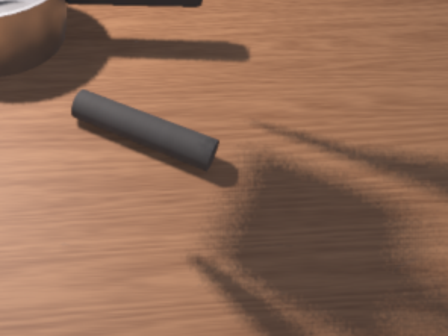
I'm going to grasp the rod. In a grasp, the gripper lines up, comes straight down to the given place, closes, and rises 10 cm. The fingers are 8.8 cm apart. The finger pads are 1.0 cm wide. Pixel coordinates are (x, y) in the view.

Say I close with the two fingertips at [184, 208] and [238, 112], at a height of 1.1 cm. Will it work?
Yes.
